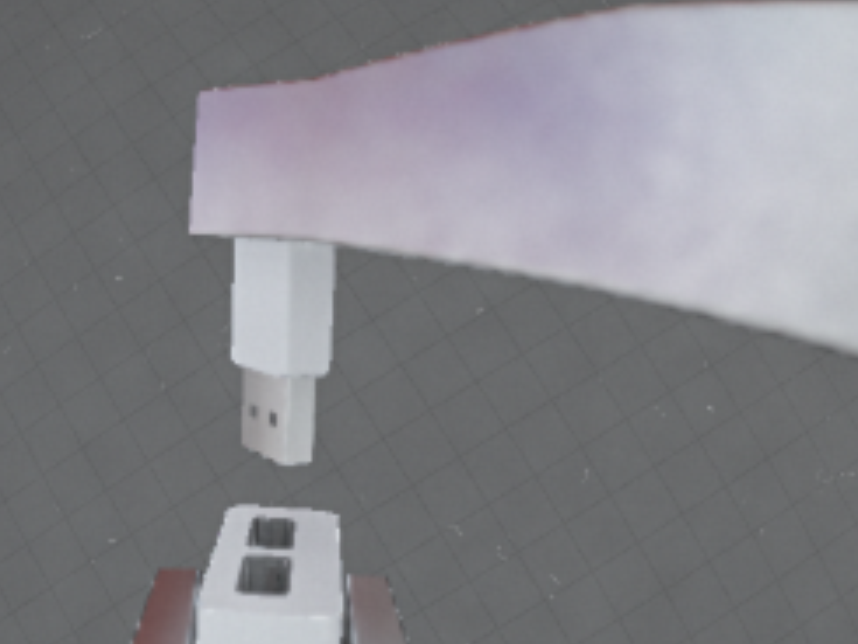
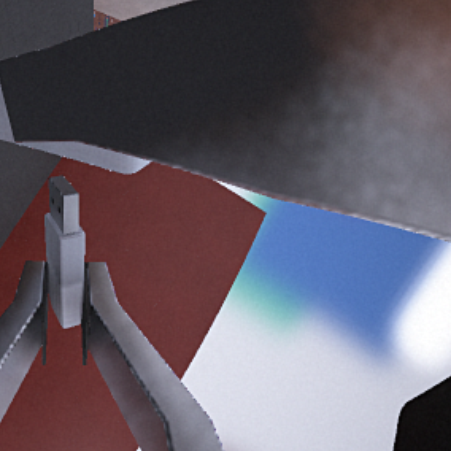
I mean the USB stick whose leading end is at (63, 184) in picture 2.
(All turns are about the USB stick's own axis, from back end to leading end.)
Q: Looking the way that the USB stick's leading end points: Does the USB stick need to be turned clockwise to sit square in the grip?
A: no
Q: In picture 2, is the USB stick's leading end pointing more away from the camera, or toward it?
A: toward
